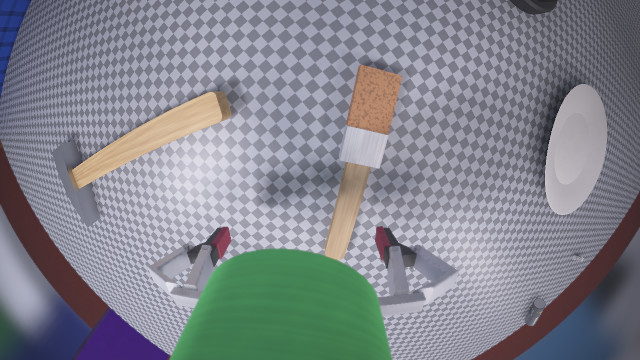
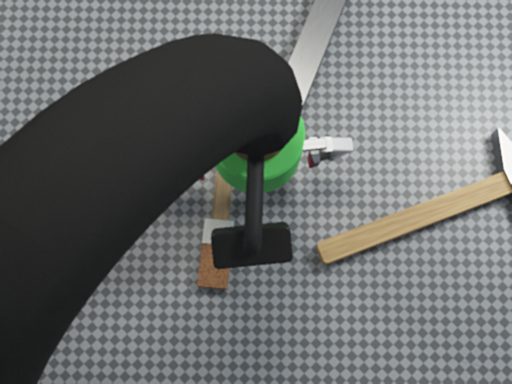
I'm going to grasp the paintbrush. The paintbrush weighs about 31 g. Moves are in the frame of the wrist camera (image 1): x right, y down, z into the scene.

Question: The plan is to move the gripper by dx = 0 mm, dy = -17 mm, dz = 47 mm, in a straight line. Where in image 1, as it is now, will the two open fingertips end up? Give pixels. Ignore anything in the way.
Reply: [247, 204] and [364, 203]

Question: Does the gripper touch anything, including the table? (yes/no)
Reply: yes

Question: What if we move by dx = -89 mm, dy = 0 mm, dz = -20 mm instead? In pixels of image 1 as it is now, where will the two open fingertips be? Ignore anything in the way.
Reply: [127, 229] and [246, 239]

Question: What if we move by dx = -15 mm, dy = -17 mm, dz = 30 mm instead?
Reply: [226, 206] and [350, 205]

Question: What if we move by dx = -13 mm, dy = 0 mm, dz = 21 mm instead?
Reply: [224, 227] and [354, 228]

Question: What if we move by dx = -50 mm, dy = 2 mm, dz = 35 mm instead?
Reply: [195, 224] and [309, 227]
